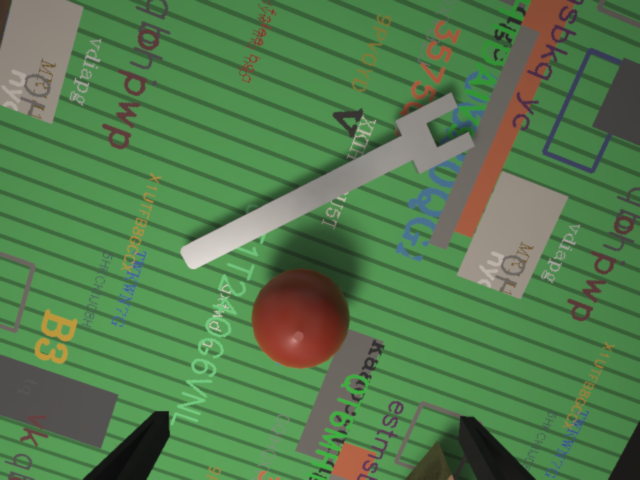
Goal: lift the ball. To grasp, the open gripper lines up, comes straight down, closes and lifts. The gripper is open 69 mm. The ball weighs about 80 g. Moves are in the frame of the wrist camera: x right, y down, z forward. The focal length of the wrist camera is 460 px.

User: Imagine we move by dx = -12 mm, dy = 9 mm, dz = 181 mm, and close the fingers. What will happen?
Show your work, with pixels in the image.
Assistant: Open fingertips: (244, 323) and (353, 325)
Their height above the table: 39 mm
Way in: clear.
The fingers overlap it by 24 mm from their tips.
Width at the pads: 60 mm
Once gripped, the pads press on it about 10° from head-on.
Weight: about 80 g
Center of mass: (300, 317), 2 mm horizontally from the middle of where it's gripped
The pads can hold that.
Answer: It's held firmly, and lifts cleanly.
